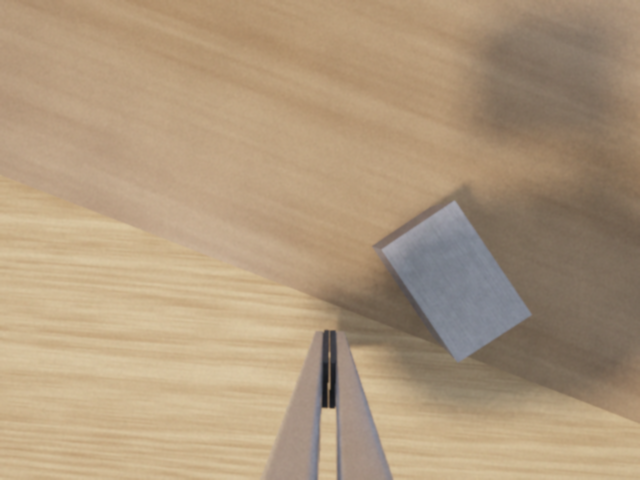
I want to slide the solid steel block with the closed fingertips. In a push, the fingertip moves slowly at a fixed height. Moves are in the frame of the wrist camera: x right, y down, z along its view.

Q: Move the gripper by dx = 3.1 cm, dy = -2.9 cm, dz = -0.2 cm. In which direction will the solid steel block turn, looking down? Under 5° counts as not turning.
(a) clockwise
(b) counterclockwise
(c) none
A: a

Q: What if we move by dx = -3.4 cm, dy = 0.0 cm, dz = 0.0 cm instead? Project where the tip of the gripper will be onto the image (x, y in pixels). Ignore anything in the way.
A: (231, 350)
